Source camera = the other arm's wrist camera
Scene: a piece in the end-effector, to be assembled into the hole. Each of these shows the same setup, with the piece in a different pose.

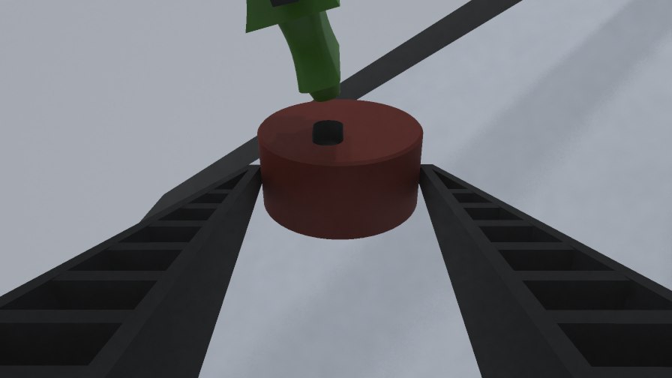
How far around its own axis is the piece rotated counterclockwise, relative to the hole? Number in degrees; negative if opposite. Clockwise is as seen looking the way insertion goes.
0
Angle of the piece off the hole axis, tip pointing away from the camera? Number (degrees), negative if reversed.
+7
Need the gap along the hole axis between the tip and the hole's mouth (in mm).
11.7

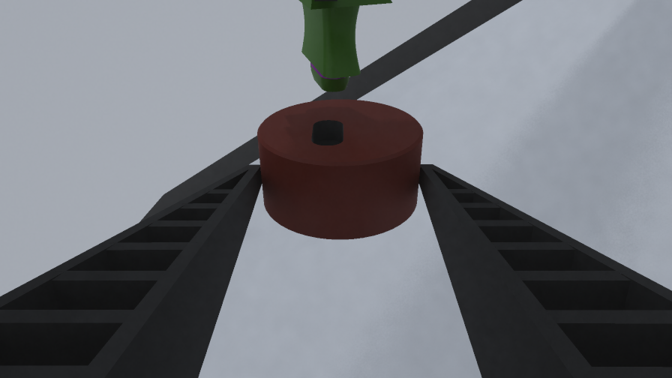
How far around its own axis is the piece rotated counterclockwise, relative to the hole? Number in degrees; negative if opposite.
+18
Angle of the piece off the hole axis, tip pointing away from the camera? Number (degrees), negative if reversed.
+2
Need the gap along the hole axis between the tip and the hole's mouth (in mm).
9.0

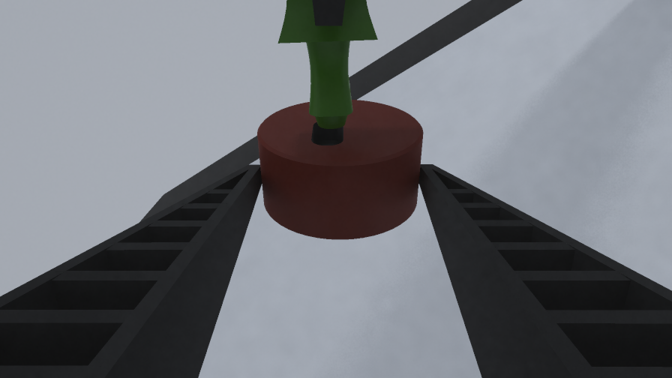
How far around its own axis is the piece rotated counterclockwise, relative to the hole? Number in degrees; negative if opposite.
+1
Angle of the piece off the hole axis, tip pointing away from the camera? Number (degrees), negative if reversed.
+3
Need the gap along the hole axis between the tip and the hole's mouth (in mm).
5.9

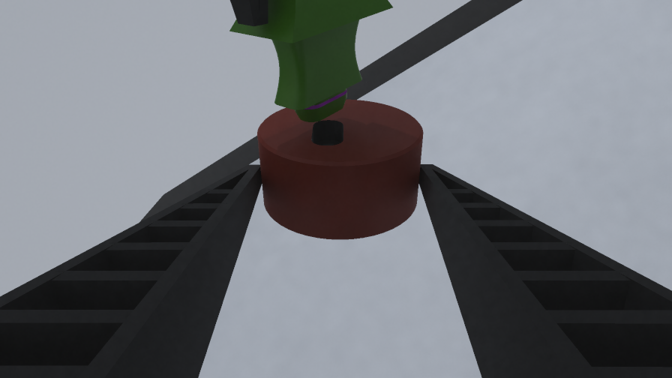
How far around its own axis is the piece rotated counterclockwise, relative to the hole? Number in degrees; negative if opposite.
-37
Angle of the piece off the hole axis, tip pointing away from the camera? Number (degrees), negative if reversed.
+2
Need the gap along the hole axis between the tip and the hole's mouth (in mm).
4.5

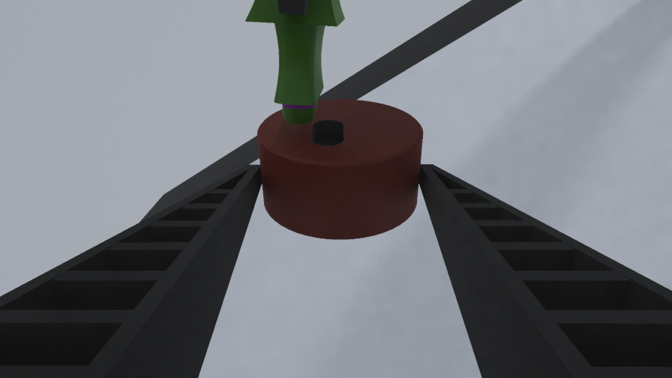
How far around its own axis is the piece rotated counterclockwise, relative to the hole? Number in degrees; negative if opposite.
-3
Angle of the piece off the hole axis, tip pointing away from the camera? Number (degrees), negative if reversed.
-8
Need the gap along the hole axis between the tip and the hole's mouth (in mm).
4.1

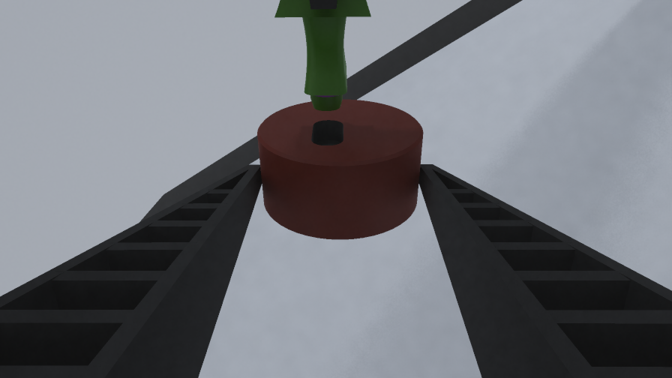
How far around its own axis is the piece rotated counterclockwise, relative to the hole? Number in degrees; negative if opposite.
0
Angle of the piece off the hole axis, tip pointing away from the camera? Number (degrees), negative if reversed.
0
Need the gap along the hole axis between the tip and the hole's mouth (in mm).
8.3

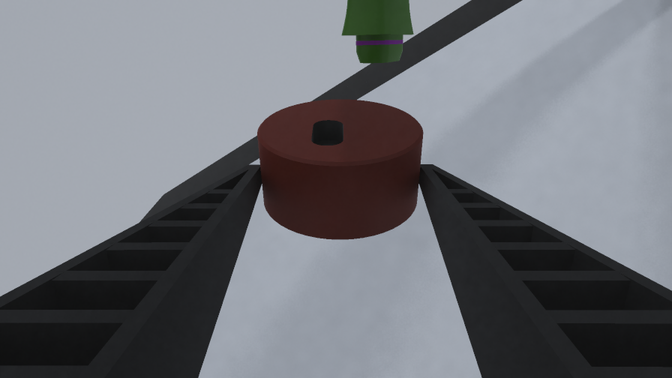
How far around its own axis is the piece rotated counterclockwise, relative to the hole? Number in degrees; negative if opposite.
-24
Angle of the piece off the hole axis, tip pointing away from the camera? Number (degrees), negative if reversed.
-13
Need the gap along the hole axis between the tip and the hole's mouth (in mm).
18.8

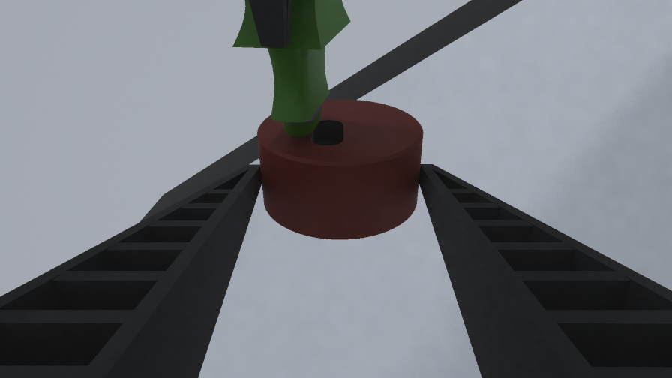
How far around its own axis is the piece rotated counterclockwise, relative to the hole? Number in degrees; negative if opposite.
-10
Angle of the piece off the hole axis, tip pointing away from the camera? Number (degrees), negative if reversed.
-2
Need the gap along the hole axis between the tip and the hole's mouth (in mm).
1.5
